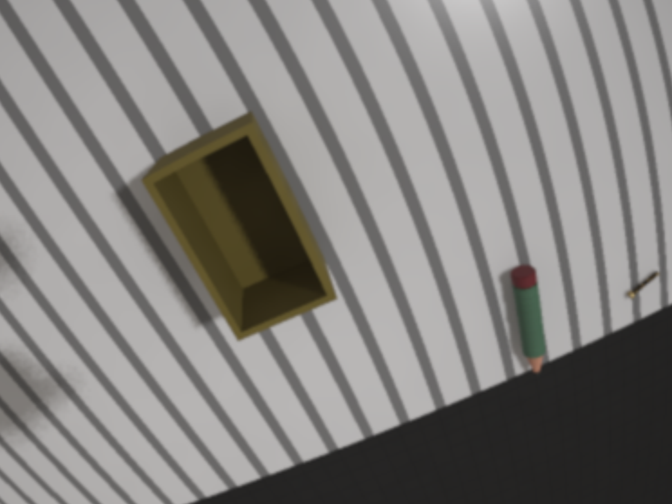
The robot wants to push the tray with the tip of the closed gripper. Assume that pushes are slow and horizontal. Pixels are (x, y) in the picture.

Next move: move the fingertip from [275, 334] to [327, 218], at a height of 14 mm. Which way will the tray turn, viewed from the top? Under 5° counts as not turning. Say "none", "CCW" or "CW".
CCW
